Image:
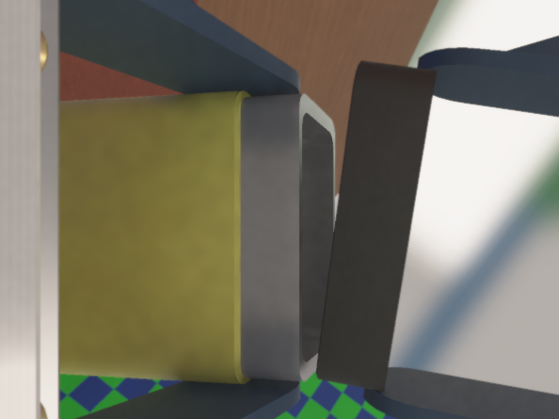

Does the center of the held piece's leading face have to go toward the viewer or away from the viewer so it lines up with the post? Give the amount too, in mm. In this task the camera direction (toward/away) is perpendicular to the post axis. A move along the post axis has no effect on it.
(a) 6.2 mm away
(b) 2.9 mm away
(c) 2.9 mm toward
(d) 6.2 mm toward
b
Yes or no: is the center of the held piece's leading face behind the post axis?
no
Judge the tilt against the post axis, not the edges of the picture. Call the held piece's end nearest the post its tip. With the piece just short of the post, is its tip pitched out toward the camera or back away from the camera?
Out toward the camera
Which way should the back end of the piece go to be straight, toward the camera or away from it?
Toward the camera, by 5°.
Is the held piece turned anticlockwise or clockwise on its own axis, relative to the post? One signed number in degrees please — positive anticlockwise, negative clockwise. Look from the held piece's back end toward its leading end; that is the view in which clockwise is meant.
11
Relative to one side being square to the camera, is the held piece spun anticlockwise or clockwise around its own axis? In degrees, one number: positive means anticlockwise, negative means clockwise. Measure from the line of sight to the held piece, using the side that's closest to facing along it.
10
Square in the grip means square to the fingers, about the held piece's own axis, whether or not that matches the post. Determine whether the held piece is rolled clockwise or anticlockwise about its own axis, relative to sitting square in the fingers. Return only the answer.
anticlockwise
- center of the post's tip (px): (319, 237)
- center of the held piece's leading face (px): (347, 221)
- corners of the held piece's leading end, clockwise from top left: (356, 53), (376, 80), (341, 328), (312, 391)
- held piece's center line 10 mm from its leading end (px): (396, 229)
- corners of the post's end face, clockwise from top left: (299, 88), (335, 122), (335, 352), (299, 386)
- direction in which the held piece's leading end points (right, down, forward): [-0.98, -0.16, 0.08]
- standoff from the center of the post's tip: 6.6 mm
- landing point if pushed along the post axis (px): (315, 221)
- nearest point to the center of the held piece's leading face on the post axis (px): (350, 237)
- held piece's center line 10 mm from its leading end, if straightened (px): (397, 221)
